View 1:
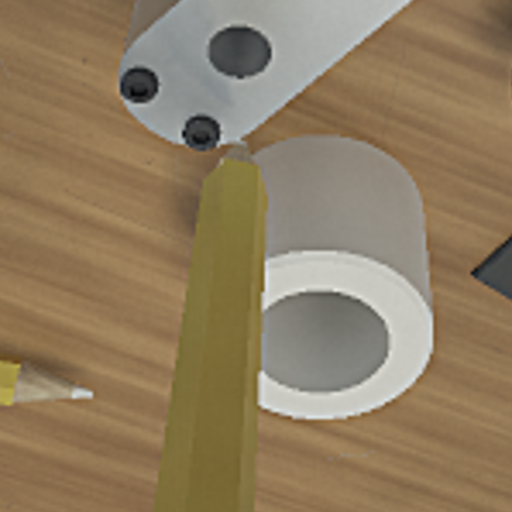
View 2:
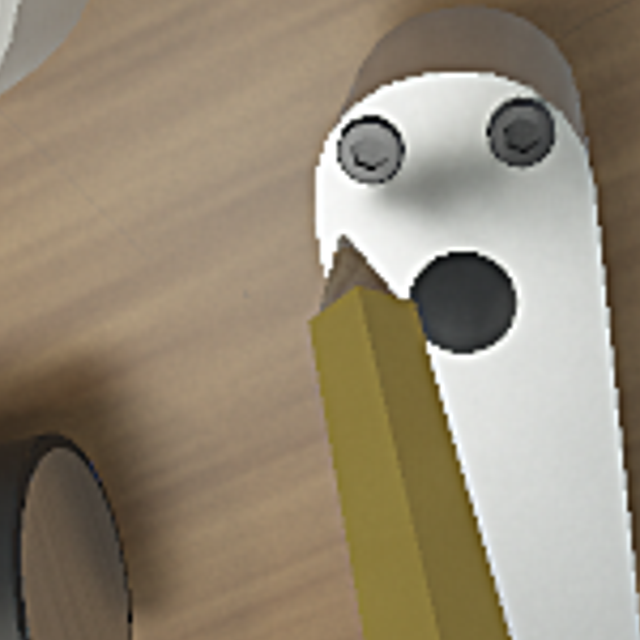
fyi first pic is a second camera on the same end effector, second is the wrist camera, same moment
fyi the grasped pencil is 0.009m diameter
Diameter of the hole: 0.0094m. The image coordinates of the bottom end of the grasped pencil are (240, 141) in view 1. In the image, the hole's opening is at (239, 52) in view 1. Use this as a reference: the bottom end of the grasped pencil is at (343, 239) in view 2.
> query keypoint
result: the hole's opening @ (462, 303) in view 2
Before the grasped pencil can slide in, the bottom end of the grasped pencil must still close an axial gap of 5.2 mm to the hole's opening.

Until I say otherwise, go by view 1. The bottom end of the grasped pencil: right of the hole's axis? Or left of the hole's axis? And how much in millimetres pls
right, 1.4 mm
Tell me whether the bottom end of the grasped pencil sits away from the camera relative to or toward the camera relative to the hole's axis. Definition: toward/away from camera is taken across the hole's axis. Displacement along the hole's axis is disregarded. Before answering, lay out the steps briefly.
View 1: leading end at (240, 141), hole at (239, 52)
View 2: leading end at (343, 239), hole at (462, 303)
Let g be the gap along the axis, d the offset away from view 1's camera, and s the offset to the right in view 1
s ≈ 1.4 mm
In view 1 it looks 12.7 mm out along the axis: 0.6 g + 0.8 d = 12.7
In view 2 it looks -4.4 mm out along the axis: 0.34 g - 0.6 d + 0.72 s = -4.4
Solving: g = 5.2 mm, d = 12.0 mm
Final answer: away
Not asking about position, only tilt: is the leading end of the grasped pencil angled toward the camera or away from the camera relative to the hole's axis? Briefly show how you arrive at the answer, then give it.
If it were straight, the grasped pencil would be seen about 40° from end-on
It's seen about 24° from end-on
Its rear end leans 40 - 24 = 16° toward the camera, so its leading end points away from the camera
Final answer: away
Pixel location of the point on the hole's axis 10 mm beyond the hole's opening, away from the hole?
(234, 95)
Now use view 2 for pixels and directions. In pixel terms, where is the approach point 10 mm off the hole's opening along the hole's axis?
(459, 345)
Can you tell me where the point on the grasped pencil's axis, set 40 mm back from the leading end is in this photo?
(416, 555)
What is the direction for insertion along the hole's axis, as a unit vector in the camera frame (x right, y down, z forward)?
[0.00, -0.33, 0.94]
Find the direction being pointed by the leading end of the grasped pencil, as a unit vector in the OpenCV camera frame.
[-0.20, -0.50, 0.84]
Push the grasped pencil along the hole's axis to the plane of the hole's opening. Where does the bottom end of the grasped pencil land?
(349, 220)
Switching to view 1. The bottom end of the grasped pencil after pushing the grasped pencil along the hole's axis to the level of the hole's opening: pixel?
(242, 117)
